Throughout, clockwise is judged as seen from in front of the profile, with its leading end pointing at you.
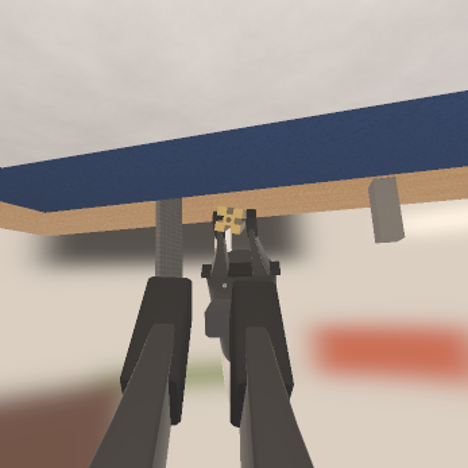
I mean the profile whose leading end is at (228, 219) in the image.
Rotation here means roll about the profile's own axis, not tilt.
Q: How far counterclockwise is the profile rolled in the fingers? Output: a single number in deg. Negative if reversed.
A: -12
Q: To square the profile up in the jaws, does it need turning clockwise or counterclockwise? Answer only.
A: counterclockwise
